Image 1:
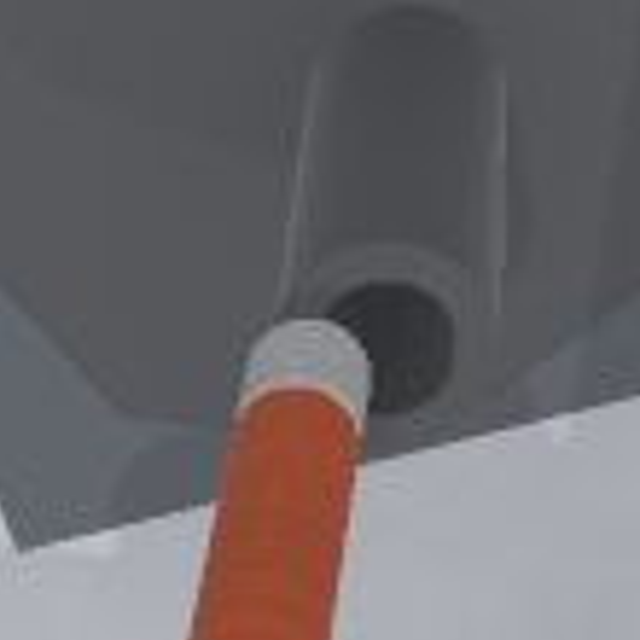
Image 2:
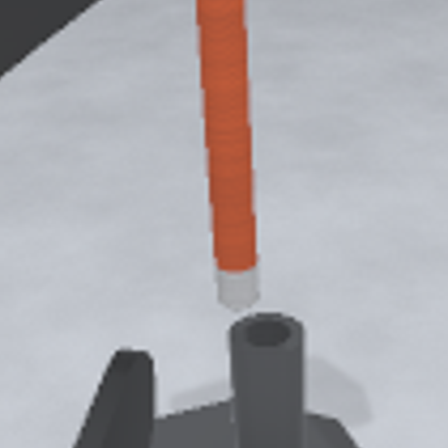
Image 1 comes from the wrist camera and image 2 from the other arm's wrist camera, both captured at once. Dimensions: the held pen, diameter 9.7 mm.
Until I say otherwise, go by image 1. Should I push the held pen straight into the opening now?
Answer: Not yet. Move the held pen 5.8 mm right and 2.7 mm away from the camera. Then guide it straight in.
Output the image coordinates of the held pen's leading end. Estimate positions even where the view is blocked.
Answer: (309, 369)
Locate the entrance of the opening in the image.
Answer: (384, 350)
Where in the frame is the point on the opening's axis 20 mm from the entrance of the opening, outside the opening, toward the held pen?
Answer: (373, 477)
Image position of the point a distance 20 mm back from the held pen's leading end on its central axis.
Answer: (283, 509)
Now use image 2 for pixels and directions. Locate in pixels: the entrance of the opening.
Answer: (266, 333)
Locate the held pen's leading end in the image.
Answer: (238, 300)
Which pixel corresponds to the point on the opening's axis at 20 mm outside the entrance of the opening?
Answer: (264, 261)
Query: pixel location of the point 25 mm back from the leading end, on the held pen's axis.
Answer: (232, 207)
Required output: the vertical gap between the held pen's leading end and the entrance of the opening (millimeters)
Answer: 9.3 mm
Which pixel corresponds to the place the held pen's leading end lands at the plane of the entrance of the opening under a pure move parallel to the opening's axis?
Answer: (240, 333)
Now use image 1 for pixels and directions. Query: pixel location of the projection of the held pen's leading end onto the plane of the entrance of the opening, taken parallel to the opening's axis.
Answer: (316, 313)
